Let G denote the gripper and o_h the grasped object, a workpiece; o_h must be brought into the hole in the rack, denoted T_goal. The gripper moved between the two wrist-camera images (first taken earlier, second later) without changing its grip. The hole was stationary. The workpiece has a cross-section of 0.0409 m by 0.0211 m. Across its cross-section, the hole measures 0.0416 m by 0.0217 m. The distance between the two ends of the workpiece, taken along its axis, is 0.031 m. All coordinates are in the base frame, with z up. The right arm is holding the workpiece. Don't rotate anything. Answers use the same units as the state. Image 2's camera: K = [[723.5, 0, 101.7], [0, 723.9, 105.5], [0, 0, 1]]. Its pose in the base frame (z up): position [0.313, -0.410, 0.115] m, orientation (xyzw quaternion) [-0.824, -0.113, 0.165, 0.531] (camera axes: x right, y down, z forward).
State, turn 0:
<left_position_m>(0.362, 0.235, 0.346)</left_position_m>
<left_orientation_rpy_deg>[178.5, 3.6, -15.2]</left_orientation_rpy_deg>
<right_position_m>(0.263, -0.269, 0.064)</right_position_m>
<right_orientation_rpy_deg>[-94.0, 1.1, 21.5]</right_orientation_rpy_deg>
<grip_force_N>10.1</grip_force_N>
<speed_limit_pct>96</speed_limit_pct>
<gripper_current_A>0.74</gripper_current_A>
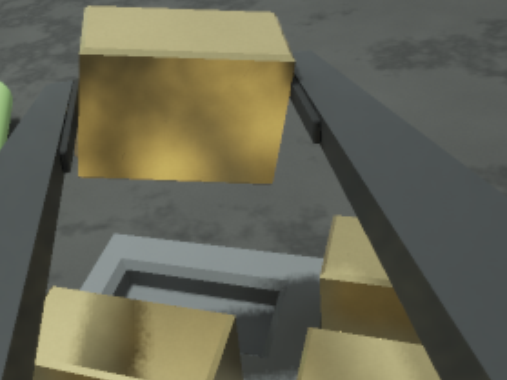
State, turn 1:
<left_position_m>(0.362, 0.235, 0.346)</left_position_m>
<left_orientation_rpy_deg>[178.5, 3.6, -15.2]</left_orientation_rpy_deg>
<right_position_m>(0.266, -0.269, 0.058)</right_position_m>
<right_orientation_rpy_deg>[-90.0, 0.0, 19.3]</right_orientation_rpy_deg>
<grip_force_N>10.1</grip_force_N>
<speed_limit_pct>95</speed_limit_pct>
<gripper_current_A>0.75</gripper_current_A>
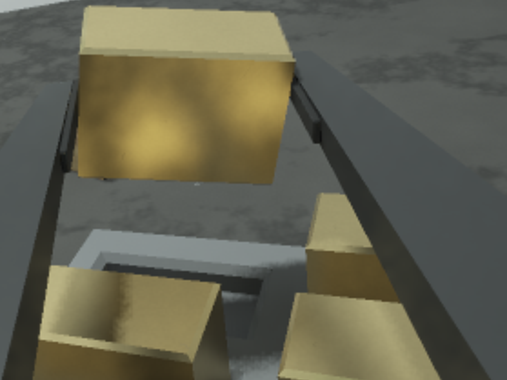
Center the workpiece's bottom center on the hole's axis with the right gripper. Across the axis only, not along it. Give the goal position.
(0.262, -0.272, 0.058)
